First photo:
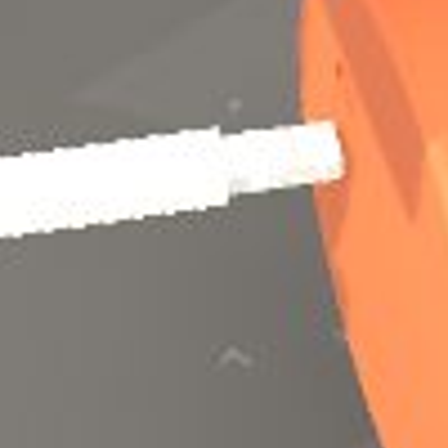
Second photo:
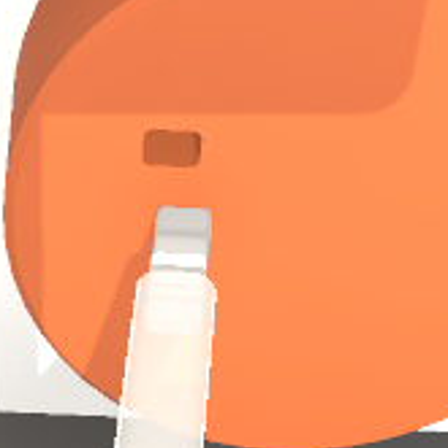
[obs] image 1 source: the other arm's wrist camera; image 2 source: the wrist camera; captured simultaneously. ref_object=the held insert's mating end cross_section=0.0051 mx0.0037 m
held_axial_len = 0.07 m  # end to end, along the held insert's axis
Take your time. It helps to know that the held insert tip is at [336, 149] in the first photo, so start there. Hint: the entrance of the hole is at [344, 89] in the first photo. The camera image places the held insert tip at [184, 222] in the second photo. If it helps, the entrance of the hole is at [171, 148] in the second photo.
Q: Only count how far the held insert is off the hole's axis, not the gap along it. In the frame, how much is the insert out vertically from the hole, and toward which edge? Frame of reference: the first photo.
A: 6 mm, toward the bottom edge
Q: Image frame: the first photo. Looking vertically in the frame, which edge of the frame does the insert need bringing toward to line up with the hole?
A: The top edge
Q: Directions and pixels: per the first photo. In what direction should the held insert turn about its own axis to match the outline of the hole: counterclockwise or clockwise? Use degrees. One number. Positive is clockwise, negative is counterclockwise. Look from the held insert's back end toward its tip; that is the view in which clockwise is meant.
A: 4
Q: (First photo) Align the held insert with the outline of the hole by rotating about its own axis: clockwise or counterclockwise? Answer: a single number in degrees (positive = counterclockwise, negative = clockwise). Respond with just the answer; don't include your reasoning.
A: -4
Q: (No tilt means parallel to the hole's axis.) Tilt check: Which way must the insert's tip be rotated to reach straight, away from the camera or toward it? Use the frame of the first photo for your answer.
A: The tip must be rotated 2° away from the camera.
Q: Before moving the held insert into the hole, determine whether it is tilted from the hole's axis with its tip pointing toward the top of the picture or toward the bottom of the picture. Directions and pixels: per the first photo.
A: Down
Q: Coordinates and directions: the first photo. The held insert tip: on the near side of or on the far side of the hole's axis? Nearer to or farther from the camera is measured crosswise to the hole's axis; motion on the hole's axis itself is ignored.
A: Far side
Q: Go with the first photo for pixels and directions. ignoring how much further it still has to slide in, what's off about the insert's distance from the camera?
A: it's too far
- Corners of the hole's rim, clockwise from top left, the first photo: [337, 55], [354, 99], [352, 122], [335, 78]
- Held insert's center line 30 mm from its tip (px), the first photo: [33, 193]
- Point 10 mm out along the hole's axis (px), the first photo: [245, 111]
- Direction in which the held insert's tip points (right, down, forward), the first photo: [0.99, -0.13, 0.10]
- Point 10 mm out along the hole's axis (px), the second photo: [173, 213]
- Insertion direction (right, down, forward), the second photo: [0.00, -0.74, 0.67]
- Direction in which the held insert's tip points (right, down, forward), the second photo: [0.09, -0.73, 0.68]
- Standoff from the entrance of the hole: 1 mm
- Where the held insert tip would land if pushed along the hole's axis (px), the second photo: [183, 216]
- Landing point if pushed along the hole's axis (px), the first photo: [346, 147]
